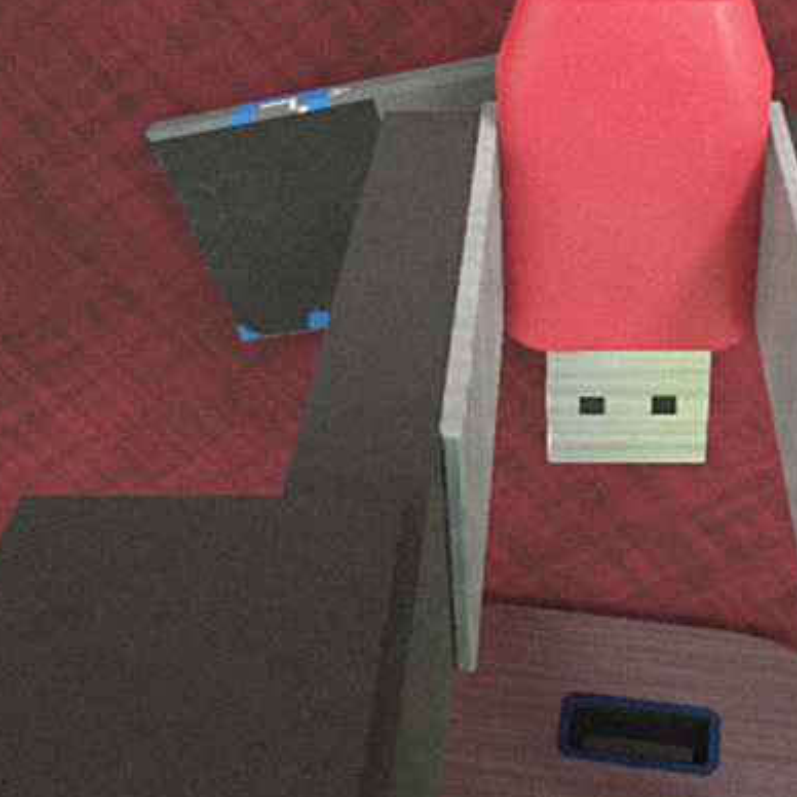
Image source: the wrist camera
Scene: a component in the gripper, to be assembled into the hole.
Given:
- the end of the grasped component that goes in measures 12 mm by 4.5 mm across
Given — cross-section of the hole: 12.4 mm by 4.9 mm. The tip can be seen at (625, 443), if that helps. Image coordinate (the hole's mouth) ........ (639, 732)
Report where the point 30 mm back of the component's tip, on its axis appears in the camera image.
(632, 99)
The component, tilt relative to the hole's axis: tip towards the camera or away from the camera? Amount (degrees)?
towards, 1°
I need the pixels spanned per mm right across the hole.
11.4
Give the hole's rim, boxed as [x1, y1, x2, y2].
[565, 700, 710, 766]
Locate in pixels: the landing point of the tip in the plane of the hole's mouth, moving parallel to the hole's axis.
(612, 725)
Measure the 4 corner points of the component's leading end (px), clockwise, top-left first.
(548, 424), (701, 424), (706, 464), (547, 464)
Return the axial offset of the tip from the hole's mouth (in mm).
32.9 mm
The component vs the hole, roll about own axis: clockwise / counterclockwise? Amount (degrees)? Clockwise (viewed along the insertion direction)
counterclockwise, 8°
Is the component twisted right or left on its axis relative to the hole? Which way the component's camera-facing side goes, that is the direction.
right
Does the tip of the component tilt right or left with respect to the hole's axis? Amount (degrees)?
right, 1°
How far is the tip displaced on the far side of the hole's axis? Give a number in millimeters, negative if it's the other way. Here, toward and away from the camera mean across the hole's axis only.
+0.5
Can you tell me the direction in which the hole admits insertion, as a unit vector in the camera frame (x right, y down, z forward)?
[-0.02, 0.88, 0.47]
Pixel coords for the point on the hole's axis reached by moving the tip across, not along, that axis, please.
(656, 450)
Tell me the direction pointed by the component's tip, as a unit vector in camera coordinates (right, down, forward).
[0.00, 0.89, 0.46]
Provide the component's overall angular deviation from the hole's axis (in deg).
1°
